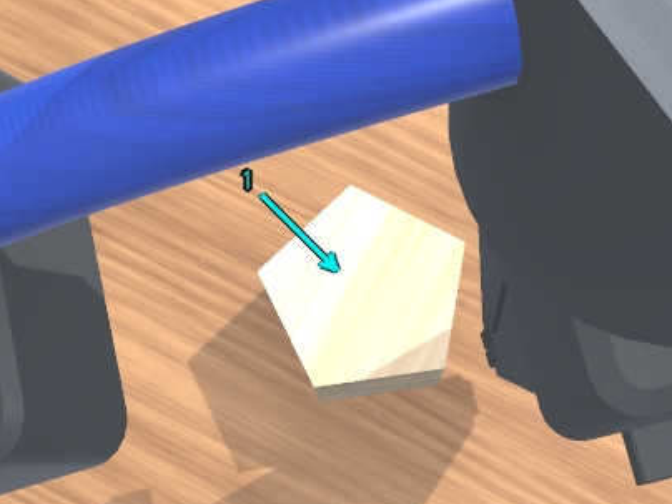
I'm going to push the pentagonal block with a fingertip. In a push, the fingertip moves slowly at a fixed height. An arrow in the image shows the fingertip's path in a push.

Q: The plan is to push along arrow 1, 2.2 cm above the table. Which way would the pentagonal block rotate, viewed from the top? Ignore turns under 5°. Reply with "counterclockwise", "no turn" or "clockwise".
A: no turn
